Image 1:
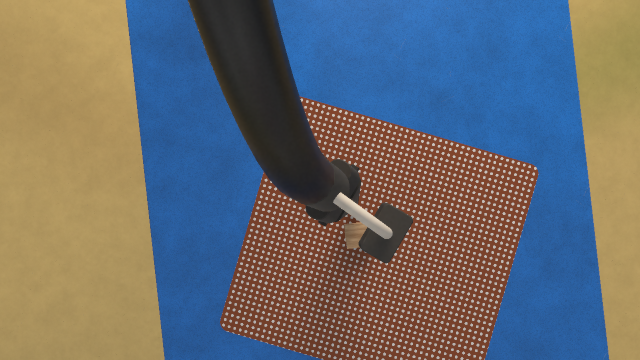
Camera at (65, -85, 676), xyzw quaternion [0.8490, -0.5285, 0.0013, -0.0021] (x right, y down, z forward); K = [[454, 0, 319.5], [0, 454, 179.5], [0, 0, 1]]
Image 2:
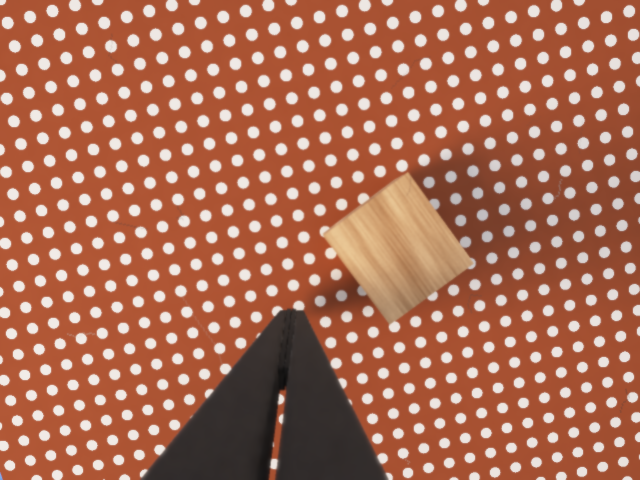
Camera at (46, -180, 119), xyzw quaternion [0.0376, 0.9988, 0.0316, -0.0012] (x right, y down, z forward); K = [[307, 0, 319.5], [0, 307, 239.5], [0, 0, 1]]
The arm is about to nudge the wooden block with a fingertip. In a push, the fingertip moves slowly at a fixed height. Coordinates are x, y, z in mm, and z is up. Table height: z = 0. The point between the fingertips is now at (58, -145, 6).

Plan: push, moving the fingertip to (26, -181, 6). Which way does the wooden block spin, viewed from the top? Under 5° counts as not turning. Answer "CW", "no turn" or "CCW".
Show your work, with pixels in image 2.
The push goes from (292, 317) to (372, 213).
In image 2, it goes mostly up.
The center of mass is at (392, 247).
The push's line passes left of the center of mass.
Pushing up, left of the center of mass, turns it clockwise.
Answer: CW
